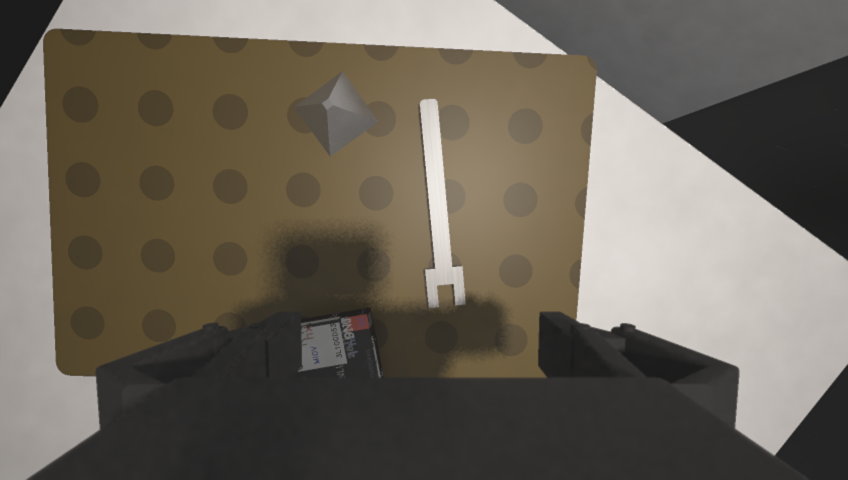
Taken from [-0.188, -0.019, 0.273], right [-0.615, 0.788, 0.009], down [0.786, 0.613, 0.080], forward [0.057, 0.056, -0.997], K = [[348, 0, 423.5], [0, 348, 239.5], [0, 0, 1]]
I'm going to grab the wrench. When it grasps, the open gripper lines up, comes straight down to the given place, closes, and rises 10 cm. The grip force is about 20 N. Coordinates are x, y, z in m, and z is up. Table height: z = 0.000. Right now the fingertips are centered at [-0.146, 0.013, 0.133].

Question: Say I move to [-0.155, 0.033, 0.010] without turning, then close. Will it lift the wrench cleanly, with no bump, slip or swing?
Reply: No.

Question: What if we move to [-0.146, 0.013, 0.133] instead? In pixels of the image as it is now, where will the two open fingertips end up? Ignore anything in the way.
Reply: [300, 338] and [537, 338]

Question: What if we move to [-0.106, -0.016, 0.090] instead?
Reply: [240, 335] and [423, 335]

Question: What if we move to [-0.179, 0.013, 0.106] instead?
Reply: [360, 266] and [563, 267]

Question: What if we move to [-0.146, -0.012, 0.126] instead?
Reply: [258, 297] and [486, 297]
